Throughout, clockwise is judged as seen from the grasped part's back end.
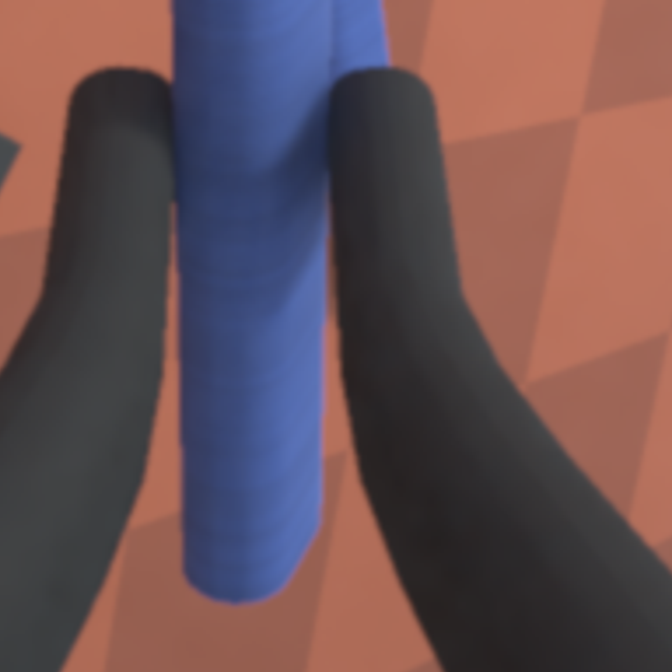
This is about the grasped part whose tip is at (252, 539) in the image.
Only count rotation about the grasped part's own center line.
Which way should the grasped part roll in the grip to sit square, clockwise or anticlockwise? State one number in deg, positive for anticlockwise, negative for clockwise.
24
